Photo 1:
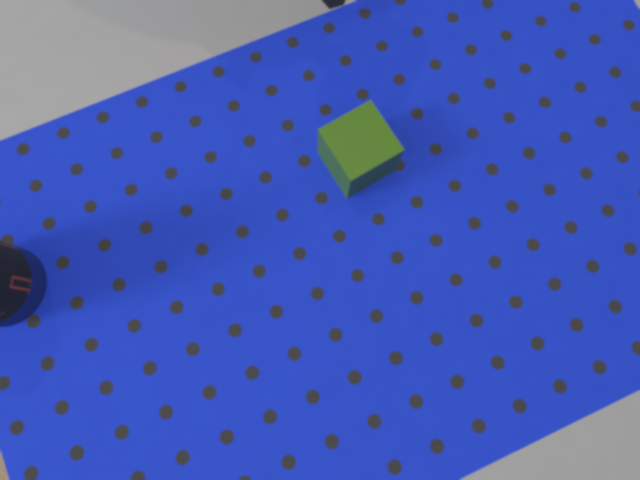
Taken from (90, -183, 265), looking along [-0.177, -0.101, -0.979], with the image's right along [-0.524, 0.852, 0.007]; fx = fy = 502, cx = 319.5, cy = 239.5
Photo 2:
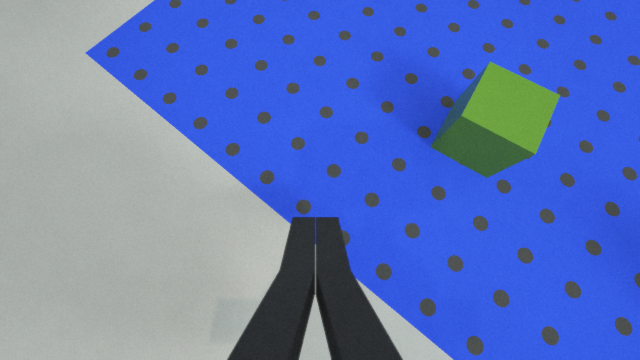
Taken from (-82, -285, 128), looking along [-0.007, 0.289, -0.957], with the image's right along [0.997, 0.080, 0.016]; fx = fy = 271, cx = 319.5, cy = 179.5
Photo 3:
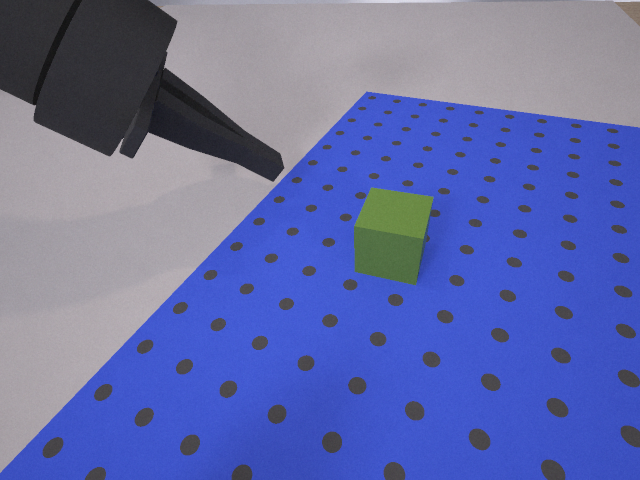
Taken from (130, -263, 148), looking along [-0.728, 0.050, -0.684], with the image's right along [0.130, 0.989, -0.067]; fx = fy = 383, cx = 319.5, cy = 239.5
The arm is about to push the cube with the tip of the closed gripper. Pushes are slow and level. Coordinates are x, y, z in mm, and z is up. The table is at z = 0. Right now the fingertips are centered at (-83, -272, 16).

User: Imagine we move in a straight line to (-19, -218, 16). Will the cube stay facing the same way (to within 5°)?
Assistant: No

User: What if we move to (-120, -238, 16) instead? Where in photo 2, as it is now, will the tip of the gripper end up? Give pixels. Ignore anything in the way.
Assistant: (238, 146)

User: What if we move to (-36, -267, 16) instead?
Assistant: (428, 225)

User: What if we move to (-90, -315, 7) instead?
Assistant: (287, 339)

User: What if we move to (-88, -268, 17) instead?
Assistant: (302, 218)

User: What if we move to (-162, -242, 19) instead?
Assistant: (136, 143)

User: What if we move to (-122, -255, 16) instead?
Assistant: (227, 182)

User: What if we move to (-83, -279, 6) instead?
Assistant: (313, 248)
